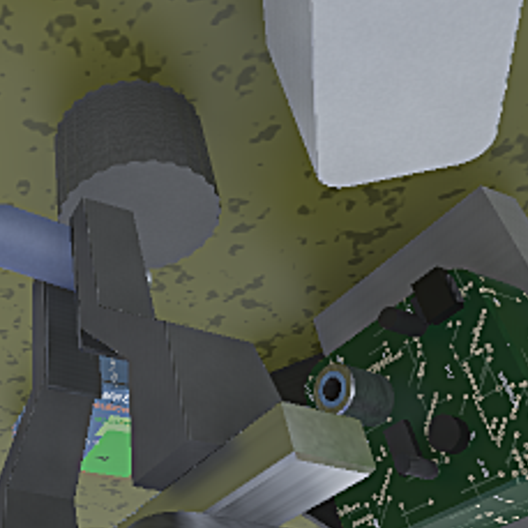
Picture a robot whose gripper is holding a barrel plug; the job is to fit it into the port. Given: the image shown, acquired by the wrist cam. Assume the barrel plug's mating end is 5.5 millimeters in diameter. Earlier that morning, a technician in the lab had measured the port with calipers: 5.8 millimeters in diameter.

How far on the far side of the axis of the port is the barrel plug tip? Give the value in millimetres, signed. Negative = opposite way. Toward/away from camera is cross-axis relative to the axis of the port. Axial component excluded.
-16.9
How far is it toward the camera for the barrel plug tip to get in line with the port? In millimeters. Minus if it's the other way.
-16.9
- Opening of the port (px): (332, 389)
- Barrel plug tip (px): (146, 283)
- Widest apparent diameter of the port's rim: 25 px
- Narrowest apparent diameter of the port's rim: 18 px
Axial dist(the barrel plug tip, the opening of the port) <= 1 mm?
No
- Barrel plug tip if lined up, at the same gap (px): (97, 326)
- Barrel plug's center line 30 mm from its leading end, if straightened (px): (3, 242)
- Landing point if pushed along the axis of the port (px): (400, 357)
